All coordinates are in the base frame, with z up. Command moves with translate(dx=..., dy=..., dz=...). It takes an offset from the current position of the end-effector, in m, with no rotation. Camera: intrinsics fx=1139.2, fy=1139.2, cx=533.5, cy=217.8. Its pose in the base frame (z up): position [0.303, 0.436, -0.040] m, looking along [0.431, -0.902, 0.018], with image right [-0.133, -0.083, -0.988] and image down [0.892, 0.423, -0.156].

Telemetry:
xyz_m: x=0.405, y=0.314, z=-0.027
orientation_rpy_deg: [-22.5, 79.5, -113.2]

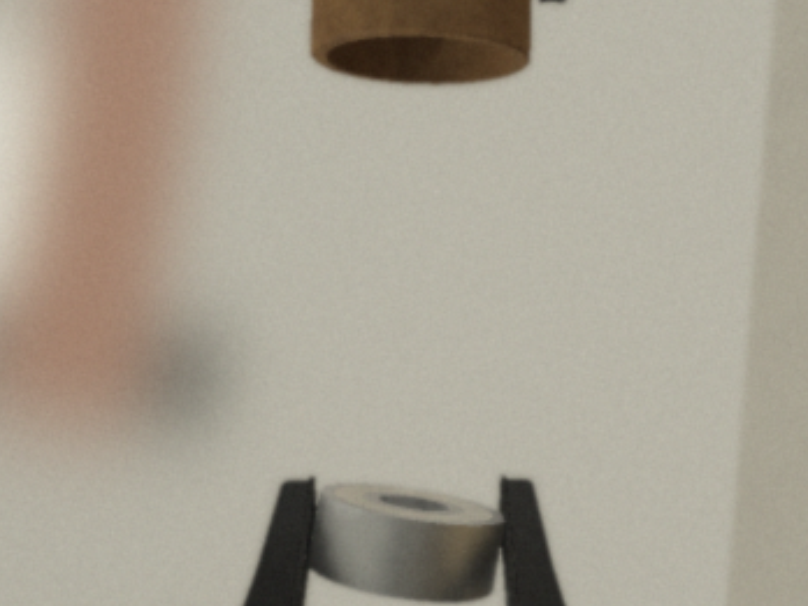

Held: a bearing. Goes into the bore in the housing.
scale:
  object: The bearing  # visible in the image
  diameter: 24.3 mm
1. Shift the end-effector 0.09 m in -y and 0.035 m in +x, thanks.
translate(dx=0.035, dy=-0.090, dz=0.000)
